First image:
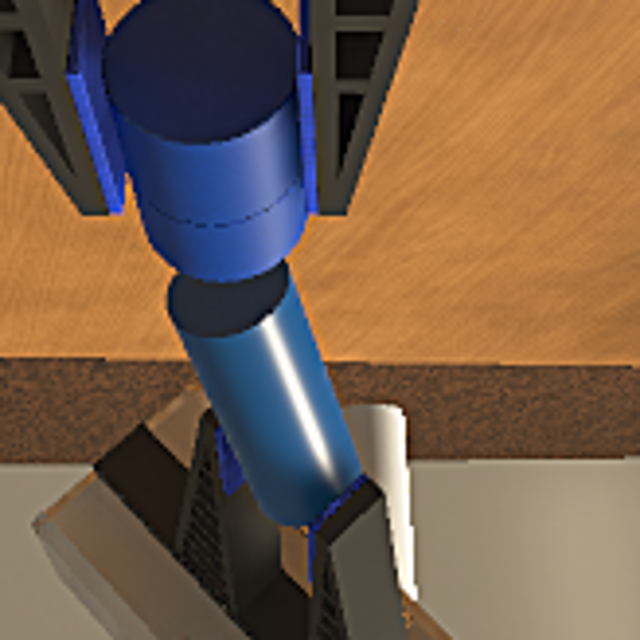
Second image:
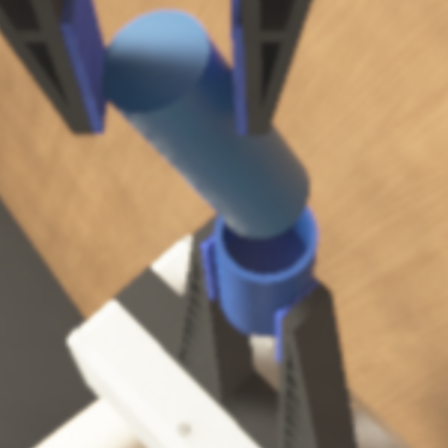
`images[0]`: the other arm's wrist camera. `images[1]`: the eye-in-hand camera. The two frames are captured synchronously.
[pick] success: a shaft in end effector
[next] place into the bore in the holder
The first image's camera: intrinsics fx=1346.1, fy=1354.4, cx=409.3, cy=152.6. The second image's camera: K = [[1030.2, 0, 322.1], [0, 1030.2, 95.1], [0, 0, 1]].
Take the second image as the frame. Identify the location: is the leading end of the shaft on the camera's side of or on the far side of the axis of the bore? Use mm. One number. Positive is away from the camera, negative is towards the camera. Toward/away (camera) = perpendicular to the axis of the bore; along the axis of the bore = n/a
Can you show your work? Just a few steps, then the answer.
The second image: leading end at [265, 193], bore at [266, 233]
The first image: leading end at [227, 287], bore at [225, 205]
Let g be the gap along the axis, d the offset away from the second image's camera, and s the offset to the right in the second image
s ≈ 0.0 mm
In the second image it looks 8.0 mm out along the axis: 0.43 g + 0.9 d = 8.0
In the first image it looks 12.0 mm out along the axis: 0.49 g - 0.47 d - 0.73 s = 12.0
Solving: g = 22.6 mm, d = -1.9 mm
Answer: -1.9
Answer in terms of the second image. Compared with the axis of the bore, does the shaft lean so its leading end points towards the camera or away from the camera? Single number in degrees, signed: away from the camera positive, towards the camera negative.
+2
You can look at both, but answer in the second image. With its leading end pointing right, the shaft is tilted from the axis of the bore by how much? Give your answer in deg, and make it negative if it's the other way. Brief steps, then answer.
Leading end at [265, 193]
50 mm back along its center line: [158, 67]
If it were straight, that would be at [262, 47]
The difference has a component of 105.3 px left
At about 6.26 px/mm, that's 105.3 / 6.26 = 16.8 mm
Its rear end leans asin(16.8 / 50) = 20° that way, so its leading end points right
Answer: +20
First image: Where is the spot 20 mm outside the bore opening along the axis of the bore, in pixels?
[236, 270]
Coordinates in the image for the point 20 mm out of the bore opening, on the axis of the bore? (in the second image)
[265, 190]
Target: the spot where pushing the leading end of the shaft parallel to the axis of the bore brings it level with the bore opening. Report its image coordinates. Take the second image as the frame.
[266, 241]
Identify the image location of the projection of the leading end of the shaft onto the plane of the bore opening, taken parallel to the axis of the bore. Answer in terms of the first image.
[214, 214]
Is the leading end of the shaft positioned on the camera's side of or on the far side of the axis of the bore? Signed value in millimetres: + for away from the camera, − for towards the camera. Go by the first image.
-1.0
